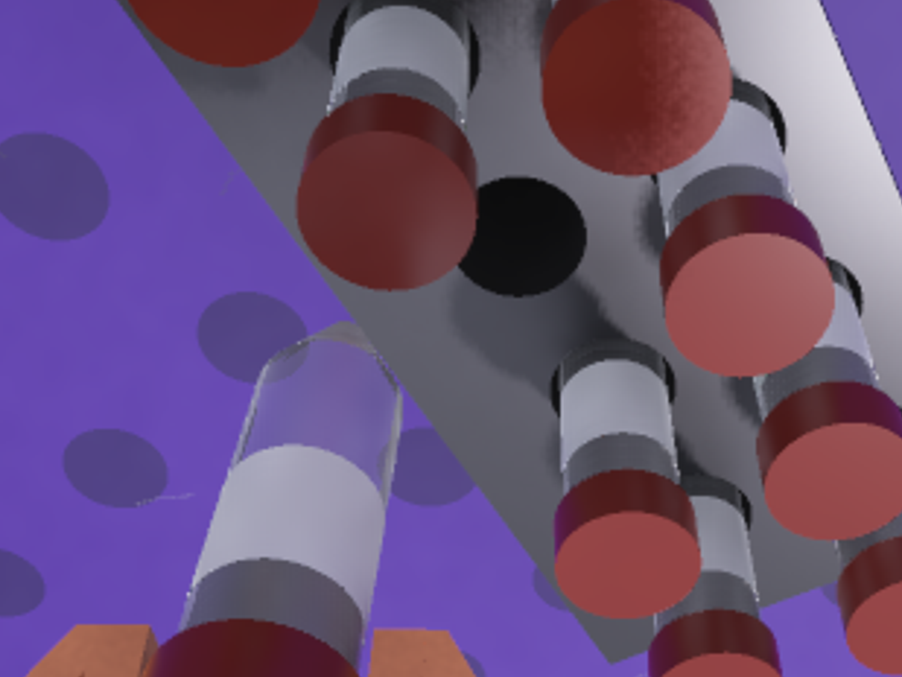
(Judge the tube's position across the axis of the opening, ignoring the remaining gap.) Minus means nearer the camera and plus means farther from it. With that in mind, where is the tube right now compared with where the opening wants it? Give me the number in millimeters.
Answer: -5 mm
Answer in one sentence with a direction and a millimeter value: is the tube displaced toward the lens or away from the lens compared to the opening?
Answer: It is displaced 5 mm toward the lens.
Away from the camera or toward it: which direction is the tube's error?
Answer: Toward the camera.
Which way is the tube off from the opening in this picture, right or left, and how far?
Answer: Left, 16 mm
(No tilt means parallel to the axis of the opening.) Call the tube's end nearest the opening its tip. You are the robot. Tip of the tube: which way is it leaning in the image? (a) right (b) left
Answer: a
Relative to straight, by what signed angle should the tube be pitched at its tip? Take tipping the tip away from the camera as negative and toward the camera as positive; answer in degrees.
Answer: +4°
